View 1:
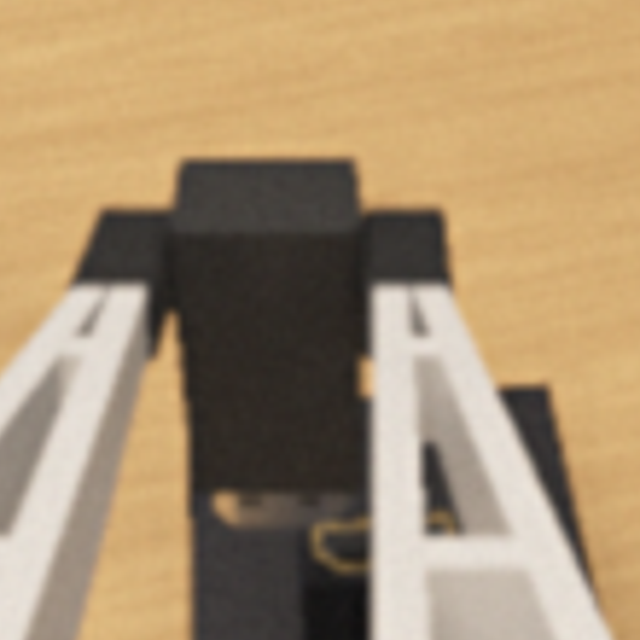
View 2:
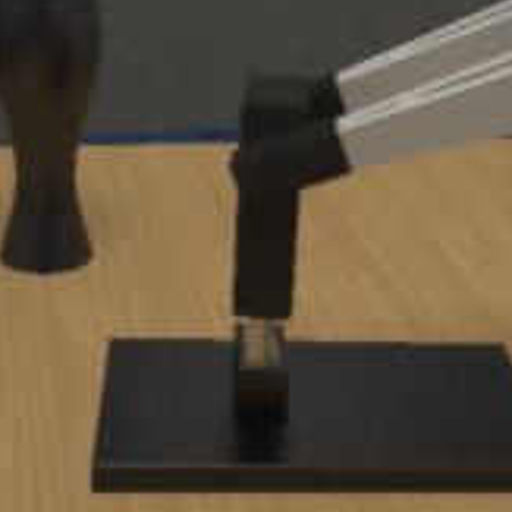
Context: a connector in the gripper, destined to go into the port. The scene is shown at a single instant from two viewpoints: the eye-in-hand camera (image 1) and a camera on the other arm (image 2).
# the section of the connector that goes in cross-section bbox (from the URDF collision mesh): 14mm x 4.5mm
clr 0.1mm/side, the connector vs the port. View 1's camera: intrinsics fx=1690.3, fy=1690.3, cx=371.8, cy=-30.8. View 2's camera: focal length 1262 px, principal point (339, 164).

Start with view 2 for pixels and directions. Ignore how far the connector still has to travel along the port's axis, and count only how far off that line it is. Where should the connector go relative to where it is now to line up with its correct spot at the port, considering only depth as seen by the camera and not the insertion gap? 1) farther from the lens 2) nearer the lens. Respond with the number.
1

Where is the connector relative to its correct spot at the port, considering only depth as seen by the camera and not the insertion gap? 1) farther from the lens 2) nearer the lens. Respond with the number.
2

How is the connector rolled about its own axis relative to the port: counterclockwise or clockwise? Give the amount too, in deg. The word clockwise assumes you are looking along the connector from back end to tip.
Clockwise, 5 degrees

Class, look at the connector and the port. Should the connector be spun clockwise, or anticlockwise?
anticlockwise

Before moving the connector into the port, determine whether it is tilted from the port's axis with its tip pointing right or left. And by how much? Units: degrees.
0 degrees

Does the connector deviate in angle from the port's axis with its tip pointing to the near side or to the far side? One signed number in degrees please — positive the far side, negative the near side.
0

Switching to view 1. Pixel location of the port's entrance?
(385, 542)

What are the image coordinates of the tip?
(282, 508)

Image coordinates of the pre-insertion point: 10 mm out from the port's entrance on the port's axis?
(385, 486)

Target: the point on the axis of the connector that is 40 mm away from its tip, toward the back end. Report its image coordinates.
(268, 247)

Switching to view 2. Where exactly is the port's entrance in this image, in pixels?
(261, 346)

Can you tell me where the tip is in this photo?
(261, 343)

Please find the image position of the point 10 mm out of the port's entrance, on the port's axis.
(264, 298)

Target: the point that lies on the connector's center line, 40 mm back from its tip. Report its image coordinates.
(273, 129)

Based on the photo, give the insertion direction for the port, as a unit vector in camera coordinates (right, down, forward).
[-0.07, 0.94, 0.34]

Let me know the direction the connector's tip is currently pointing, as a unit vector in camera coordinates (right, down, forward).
[-0.07, 0.94, 0.34]

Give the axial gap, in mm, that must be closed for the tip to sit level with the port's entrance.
6.6 mm

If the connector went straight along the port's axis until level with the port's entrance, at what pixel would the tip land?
(259, 375)

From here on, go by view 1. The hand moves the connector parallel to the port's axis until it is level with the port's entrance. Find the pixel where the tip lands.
(283, 544)

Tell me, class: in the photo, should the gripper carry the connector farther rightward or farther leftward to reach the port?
It should carry it farther rightward.

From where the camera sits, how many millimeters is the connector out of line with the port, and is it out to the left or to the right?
11.1 mm, to the left
